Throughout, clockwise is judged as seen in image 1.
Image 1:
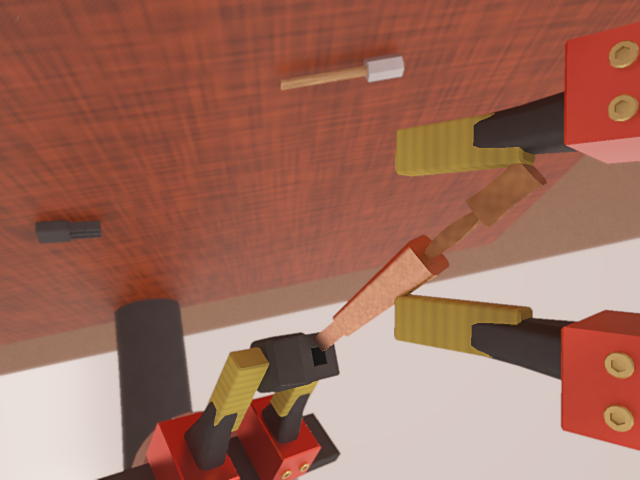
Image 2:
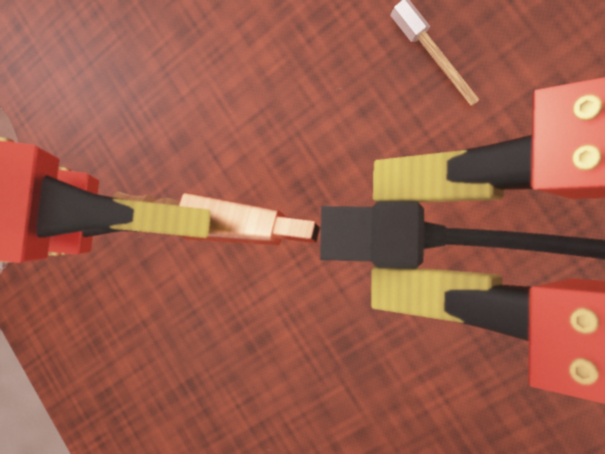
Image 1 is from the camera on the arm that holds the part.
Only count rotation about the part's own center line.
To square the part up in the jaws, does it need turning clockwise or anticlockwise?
Clockwise
